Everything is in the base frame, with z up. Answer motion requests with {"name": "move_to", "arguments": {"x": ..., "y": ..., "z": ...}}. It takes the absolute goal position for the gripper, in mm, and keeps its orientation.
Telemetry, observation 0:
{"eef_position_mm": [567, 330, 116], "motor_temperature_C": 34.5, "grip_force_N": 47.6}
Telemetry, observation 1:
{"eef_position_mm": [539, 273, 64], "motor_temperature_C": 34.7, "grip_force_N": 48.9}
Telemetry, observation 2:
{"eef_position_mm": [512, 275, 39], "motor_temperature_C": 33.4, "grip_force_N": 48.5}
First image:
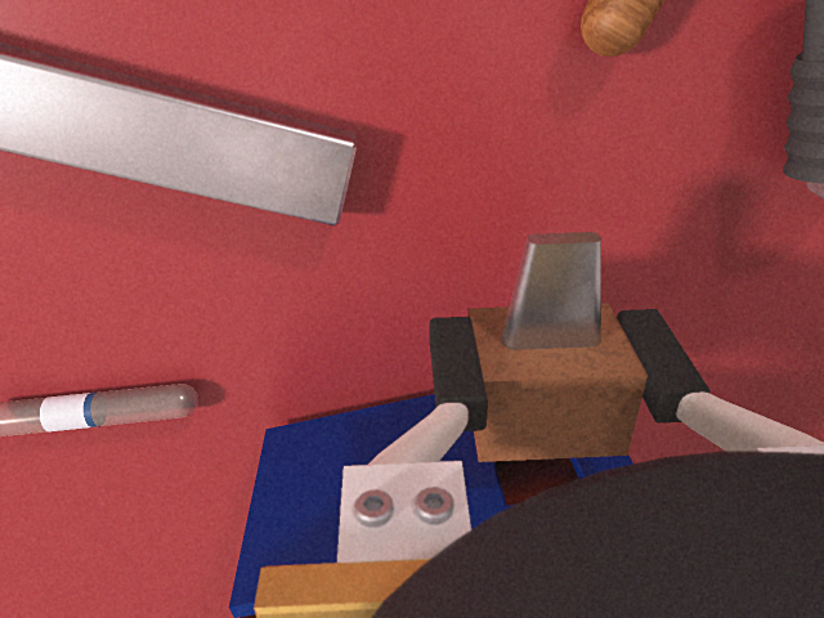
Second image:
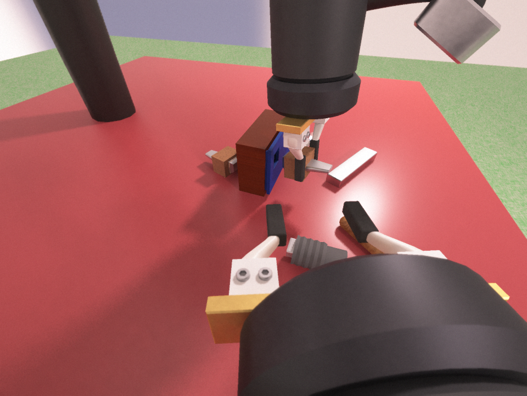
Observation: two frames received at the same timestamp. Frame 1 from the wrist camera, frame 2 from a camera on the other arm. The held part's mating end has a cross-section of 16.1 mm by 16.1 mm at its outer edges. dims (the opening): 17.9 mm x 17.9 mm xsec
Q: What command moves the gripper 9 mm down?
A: {"name": "move_to", "arguments": {"x": 512, "y": 275, "z": 30}}
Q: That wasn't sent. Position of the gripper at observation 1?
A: [539, 273, 64]
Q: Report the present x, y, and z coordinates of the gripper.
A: [512, 275, 39]
